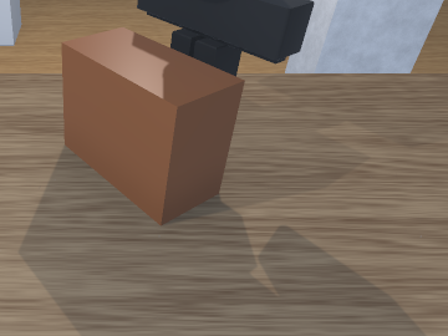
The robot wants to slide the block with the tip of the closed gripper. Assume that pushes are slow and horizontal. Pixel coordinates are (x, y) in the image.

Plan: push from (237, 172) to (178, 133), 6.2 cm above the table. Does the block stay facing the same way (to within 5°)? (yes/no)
yes
